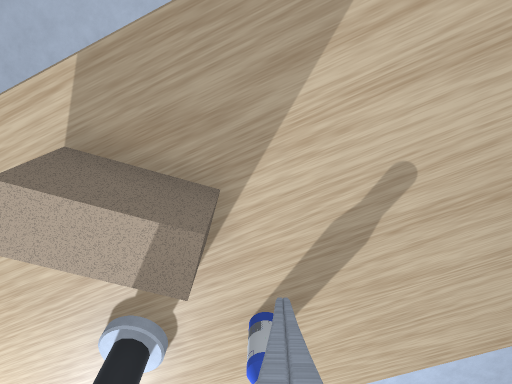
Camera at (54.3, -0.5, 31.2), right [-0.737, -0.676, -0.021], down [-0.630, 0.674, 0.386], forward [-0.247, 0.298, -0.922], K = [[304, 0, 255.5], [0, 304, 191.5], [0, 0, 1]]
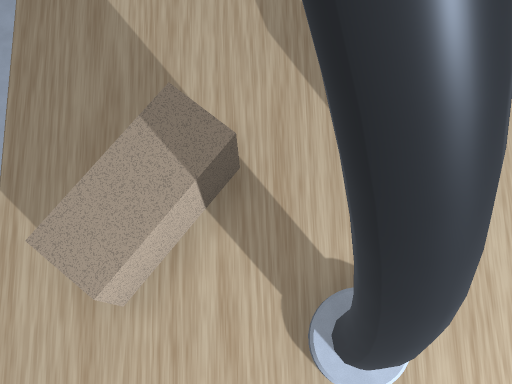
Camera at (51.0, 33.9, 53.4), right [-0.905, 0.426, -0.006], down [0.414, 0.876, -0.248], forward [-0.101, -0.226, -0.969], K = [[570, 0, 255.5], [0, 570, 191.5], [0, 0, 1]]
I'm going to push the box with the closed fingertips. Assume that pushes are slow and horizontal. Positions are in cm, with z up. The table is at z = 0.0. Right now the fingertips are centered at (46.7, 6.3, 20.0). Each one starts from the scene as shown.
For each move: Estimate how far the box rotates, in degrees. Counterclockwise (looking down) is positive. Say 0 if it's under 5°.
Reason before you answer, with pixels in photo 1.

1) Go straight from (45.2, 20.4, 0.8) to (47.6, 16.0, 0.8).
Center of mass: (121, 217)
Path: (199, 259) to (207, 223)
Looking along the push, its line passes 8.1 cm right of the center of mass.
Pushing on the right turns it counterclockwise.
Answer: 16

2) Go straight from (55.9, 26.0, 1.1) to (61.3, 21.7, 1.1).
Center of mass: (121, 217)
Path: (96, 236) to (74, 181)
Looking along the push, its line passes 5.9 cm left of the center of mass.
Pushing on the left turns it clockwise.
Answer: -30

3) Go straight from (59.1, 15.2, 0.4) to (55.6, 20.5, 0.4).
Center of mass: (121, 217)
Path: (126, 150) to (127, 205)
Looking along the push, its line passes 1.2 cm right of the center of mass.
Pushing on the right turns it counterclockwise.
Answer: 16

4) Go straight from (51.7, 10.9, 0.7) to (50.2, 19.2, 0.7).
Center of mass: (121, 217)
Path: (207, 168) to (172, 227)
Looking along the push, its line passes 4.8 cm left of the center of mass.
Pushing on the left turns it clockwise.
Answer: -38

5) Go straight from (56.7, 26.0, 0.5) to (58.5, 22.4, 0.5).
Center of mass: (121, 217)
Path: (93, 229) to (96, 200)
Looking along the push, its line passes 4.5 cm left of the center of mass.
Pushing on the left turns it clockwise.
Answer: -17
